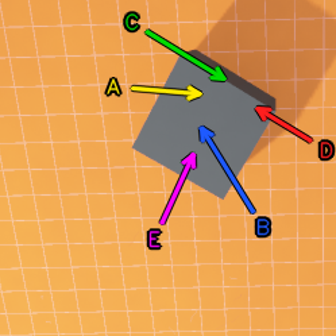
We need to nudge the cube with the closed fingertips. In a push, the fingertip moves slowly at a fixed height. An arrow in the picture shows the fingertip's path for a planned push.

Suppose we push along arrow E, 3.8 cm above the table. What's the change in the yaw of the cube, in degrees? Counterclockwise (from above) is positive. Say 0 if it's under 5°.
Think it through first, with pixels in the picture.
The push goes from [162, 222] to [193, 155].
In the picture, it goes mostly up.
The center of mass is at [208, 121].
The push's line passes through the center of mass.
Pushing up, through the center of mass, slides it with almost no turn.
Answer: 0
